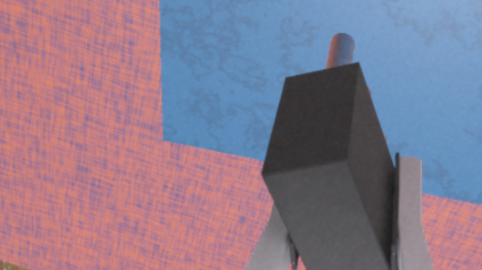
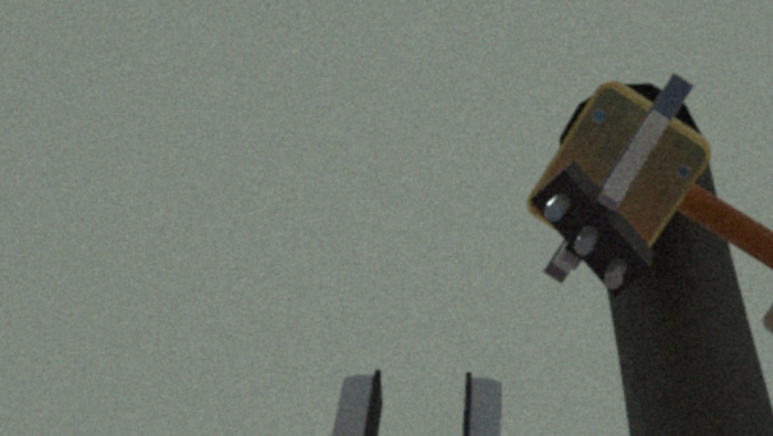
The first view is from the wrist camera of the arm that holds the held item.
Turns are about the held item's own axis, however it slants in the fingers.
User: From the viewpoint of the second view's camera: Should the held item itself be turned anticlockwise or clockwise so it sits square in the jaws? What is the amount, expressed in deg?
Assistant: 16° anticlockwise
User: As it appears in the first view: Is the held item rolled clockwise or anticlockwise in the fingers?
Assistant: anticlockwise
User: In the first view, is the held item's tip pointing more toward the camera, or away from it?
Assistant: away
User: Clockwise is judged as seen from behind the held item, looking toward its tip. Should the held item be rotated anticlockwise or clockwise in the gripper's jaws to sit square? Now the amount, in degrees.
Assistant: 16° clockwise
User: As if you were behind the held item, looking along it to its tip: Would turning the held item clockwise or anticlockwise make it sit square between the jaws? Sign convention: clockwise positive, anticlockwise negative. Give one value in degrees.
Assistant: 16
